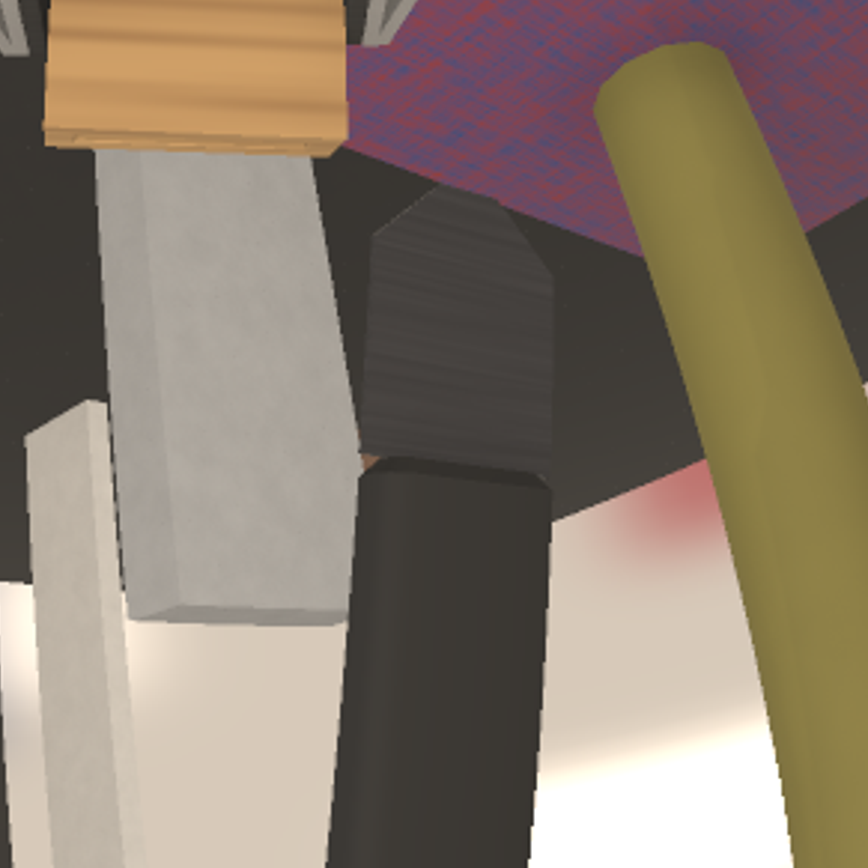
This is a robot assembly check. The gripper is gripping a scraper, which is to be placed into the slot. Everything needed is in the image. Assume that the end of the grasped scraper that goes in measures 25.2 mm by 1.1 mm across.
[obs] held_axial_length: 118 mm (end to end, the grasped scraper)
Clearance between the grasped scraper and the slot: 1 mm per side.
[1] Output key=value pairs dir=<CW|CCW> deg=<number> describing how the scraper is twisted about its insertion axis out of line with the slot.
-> dir=CW deg=18

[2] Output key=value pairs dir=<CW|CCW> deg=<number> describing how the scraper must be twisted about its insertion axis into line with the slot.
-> dir=CCW deg=18

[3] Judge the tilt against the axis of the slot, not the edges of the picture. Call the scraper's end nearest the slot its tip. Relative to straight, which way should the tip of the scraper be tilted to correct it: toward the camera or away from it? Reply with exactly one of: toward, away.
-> toward

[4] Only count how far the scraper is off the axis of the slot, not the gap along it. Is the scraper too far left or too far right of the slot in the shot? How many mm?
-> Right, 31.9 mm

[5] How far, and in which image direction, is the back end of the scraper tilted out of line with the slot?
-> 4° to the left

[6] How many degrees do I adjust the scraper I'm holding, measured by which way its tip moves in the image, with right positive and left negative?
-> -4°

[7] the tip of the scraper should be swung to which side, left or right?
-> left
